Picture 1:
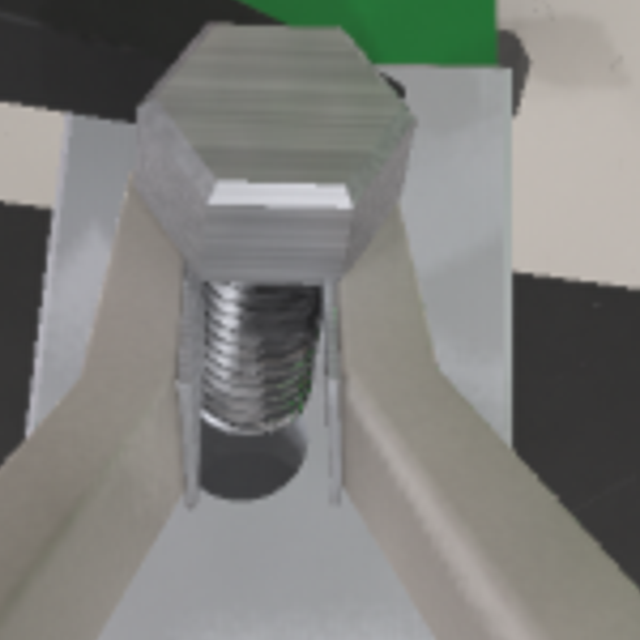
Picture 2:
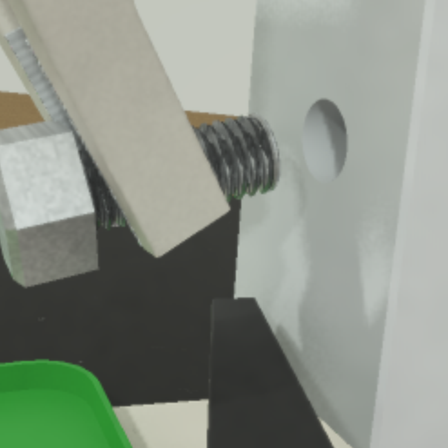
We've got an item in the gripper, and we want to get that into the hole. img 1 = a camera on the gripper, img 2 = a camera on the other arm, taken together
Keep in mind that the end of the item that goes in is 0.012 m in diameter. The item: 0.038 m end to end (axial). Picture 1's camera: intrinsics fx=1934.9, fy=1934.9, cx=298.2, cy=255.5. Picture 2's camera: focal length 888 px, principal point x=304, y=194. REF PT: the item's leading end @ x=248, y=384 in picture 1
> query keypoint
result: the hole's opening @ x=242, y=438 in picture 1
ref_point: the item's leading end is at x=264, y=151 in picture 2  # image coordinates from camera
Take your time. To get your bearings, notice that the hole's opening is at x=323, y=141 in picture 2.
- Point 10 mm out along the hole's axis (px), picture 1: x=237, y=397
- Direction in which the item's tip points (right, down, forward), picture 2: [0.90, -0.22, 0.38]
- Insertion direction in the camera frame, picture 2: [0.86, -0.06, 0.51]
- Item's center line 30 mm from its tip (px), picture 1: x=271, y=171
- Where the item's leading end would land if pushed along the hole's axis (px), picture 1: x=251, y=424
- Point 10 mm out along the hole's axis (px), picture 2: x=265, y=143
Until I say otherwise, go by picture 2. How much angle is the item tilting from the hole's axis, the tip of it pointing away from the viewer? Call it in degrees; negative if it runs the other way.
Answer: -8
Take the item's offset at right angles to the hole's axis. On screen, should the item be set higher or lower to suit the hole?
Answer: higher
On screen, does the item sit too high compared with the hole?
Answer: No
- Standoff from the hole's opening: 9.5 mm
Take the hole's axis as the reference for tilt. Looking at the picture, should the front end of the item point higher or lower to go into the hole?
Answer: lower
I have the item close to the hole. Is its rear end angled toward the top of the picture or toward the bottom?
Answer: Bottom
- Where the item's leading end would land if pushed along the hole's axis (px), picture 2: x=320, y=149
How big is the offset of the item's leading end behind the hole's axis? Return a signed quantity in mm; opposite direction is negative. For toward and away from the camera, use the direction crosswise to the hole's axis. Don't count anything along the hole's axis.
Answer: 1.2
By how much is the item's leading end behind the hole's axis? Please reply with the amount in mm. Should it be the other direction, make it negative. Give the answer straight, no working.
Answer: 1.2
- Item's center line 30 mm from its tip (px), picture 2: x=58, y=196
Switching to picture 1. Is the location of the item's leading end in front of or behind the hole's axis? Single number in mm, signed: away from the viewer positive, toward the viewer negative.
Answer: 1.4
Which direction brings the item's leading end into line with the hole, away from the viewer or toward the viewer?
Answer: Toward
